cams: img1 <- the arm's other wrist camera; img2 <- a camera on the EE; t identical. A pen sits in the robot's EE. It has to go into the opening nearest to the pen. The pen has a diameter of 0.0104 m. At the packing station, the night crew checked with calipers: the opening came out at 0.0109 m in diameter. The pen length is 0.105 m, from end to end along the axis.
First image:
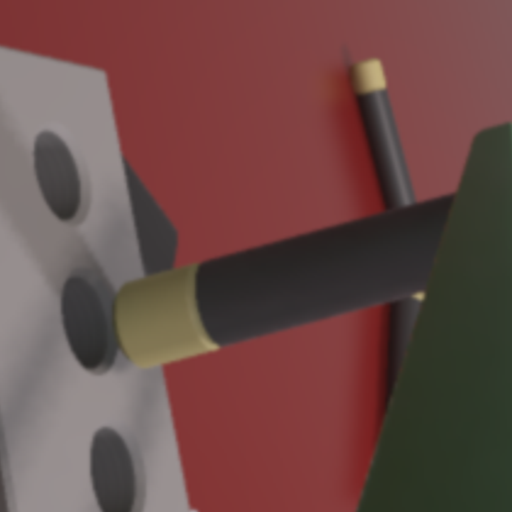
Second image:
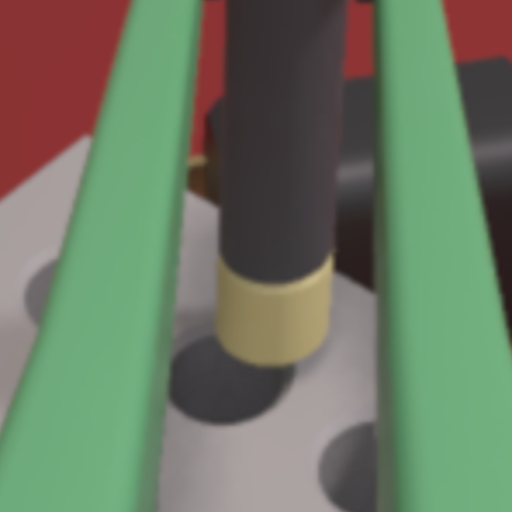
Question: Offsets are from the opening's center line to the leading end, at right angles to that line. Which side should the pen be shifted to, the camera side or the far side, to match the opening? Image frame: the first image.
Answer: The camera side, 4.6 mm.
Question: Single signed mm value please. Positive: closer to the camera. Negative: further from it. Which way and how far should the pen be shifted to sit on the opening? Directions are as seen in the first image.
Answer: 4.6
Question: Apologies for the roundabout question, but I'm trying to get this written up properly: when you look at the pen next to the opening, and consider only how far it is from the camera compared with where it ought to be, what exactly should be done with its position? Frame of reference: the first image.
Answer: Move it closer to the camera
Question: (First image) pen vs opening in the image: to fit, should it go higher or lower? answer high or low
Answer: high
